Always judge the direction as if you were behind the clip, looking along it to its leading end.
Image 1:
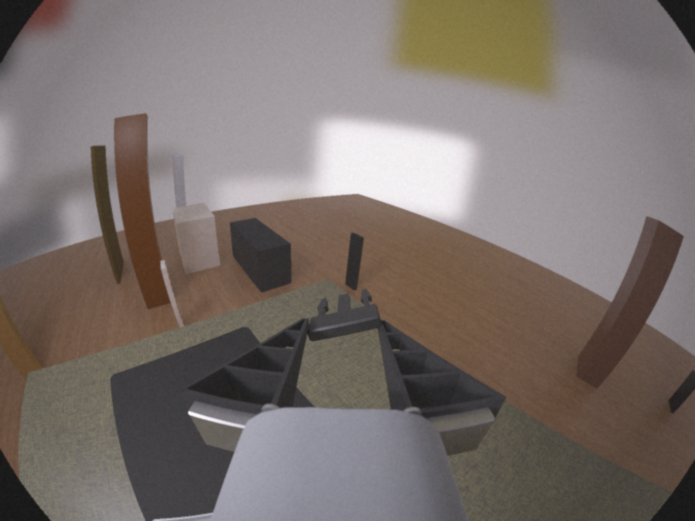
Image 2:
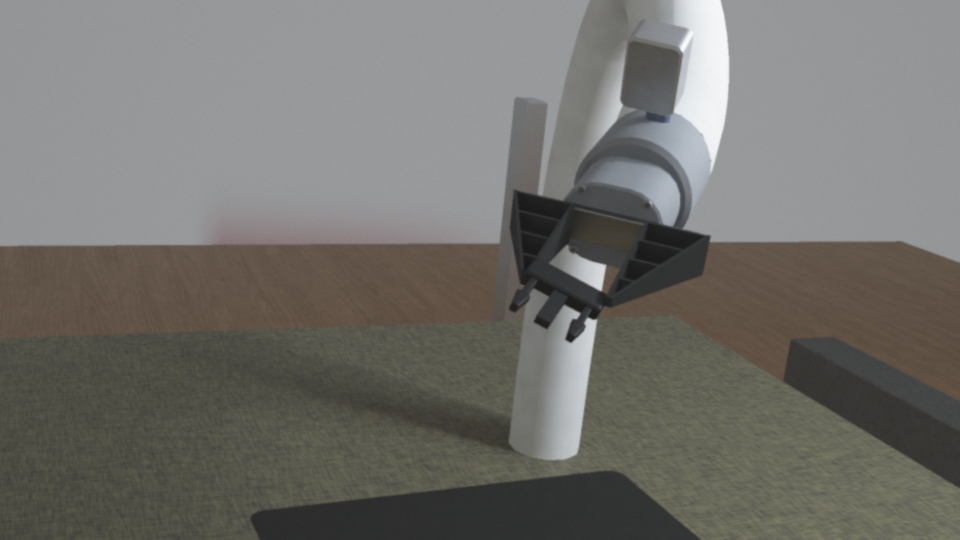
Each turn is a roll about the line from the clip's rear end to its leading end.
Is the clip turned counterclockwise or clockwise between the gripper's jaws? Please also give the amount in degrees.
15.5° counterclockwise

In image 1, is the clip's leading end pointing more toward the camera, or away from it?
Away
